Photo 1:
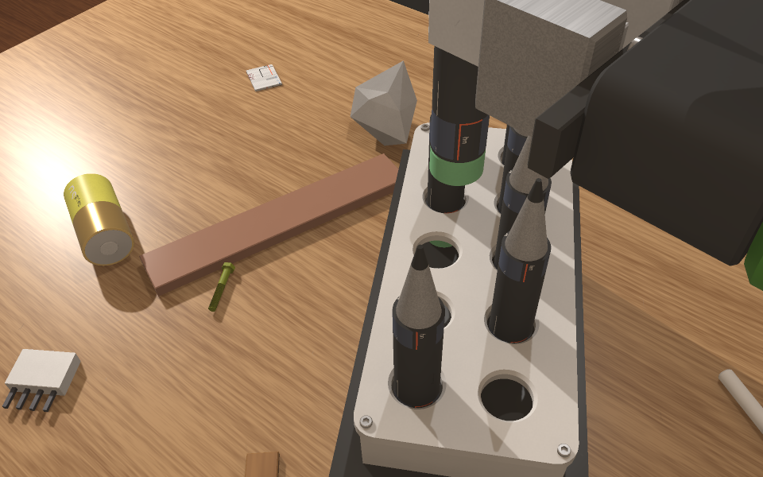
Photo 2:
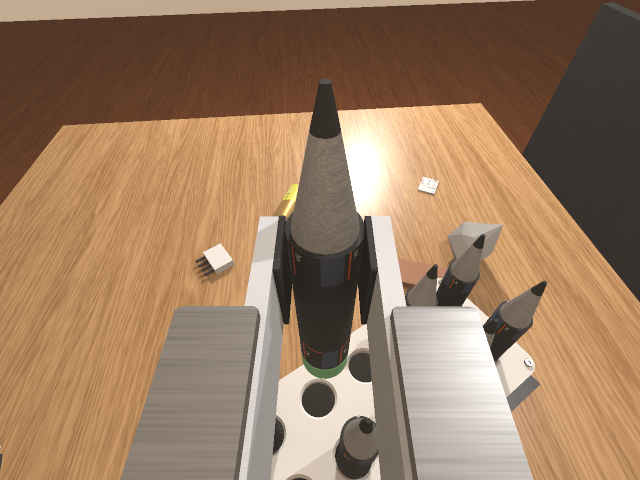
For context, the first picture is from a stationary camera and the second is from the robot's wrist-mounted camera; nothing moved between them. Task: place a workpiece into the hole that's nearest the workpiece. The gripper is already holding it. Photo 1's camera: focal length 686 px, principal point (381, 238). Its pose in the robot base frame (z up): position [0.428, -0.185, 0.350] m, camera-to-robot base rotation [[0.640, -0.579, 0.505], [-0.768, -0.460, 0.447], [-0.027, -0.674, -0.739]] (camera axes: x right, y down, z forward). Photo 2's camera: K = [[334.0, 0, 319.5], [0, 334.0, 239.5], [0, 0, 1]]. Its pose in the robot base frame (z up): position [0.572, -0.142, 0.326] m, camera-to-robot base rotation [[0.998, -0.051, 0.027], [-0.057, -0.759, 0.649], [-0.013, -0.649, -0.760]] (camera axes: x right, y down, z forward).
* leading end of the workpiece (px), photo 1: (456, 169)
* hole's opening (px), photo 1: (428, 311)
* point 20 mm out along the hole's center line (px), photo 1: (429, 281)
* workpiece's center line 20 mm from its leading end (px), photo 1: (459, 122)
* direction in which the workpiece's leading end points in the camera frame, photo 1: [0.02, 0.67, 0.74]
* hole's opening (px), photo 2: (318, 398)
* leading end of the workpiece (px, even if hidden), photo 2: (324, 356)
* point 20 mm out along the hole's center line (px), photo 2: (317, 387)
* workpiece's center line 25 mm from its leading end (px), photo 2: (324, 328)
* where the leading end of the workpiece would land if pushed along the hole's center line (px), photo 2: (325, 410)
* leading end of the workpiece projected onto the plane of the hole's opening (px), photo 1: (445, 313)
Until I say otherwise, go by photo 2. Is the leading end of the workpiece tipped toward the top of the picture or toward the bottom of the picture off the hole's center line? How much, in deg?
0 degrees
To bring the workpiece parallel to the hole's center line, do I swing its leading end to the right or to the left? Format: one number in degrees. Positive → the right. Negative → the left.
0
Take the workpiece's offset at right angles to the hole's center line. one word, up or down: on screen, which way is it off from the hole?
down
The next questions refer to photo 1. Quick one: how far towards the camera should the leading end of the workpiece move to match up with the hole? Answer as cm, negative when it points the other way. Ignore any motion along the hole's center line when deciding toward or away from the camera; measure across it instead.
-0.08
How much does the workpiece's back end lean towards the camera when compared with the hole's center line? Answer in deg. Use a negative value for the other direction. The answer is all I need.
0
